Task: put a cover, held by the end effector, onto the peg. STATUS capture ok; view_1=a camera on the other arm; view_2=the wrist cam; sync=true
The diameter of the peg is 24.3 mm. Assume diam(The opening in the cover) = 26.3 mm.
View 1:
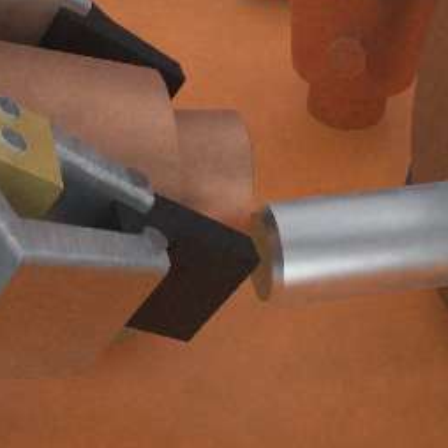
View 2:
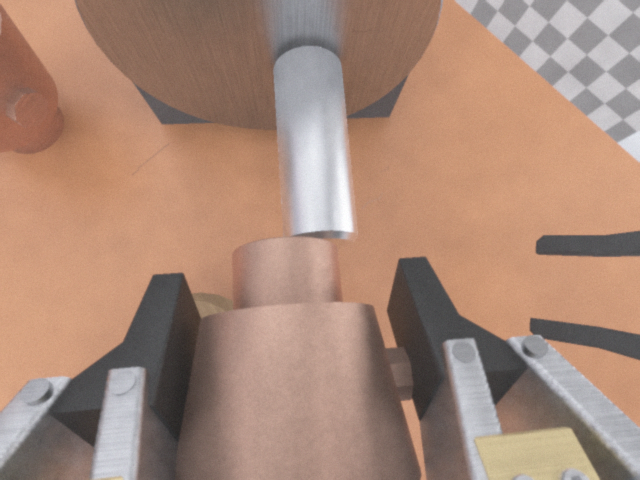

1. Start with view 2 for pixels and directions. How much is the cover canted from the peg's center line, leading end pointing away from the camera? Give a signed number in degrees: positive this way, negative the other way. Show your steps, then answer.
Leading end at [285, 252]
50 mm back along its center line: [296, 448]
If it were straight, that would be at [297, 443]
The difference has a component of 6.1 px towards the camera
At about 1.39 px/mm, that's 6.1 / 1.39 = 4.4 mm
Its rear end leans asin(4.4 / 50) = 5° that way, so its leading end points away from the camera
Answer: 5
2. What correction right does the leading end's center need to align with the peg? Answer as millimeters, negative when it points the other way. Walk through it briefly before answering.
Leading end at [285, 252], peg at [321, 245]
Gap along the axis ≈ 4.1 mm
Pushed straight on, it lands at [284, 238]
Its miss has a component of 35.7 px left
Scale that way ≈ 3.28 px/mm
Offset = 35.7 / 3.28 = 10.9 mm
Answer: 10.9
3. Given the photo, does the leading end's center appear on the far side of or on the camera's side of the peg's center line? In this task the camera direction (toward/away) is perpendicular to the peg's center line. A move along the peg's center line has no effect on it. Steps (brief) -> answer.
View 2: leading end at [285, 252], peg at [321, 245]
View 1: leading end at [233, 179], peg at [258, 257]
Let g be the gap along the axis, d the offset away from view 2's camera, and s the offset to the right in view 2
s ≈ -10.9 mm
In view 2 it looks 1.2 mm out along the axis: 0.98 g + 0.2 d + 0.01 s = 1.2
In view 1 it looks -17.6 mm across the axis (down is positive): 0.75 d + 0.66 s = -17.6
Solving: g = 4.2 mm, d = -13.9 mm
Answer: Camera's side
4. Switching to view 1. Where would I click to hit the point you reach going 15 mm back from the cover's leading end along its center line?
[166, 182]
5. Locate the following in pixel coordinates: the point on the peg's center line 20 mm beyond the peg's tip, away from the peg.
[172, 268]
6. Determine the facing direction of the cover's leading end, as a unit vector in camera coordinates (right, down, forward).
[0.96, -0.10, 0.26]
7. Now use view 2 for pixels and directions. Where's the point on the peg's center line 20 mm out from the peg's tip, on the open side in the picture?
[326, 307]
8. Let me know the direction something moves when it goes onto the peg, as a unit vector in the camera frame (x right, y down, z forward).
[-0.08, -0.98, 0.19]
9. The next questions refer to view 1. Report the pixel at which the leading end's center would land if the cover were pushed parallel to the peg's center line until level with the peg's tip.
[250, 178]
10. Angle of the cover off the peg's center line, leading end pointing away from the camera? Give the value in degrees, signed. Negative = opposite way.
3
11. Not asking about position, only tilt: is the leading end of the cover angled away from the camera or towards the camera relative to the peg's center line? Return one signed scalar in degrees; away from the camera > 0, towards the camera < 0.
3
